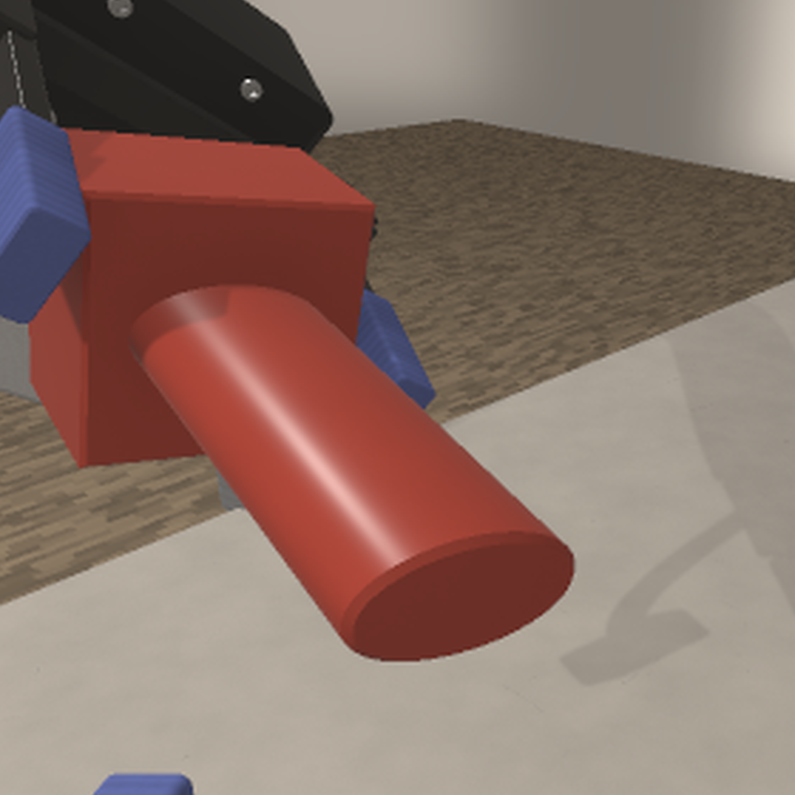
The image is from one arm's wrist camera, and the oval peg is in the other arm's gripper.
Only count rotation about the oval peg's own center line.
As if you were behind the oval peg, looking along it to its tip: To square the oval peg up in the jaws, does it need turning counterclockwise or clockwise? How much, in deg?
25.5° counterclockwise
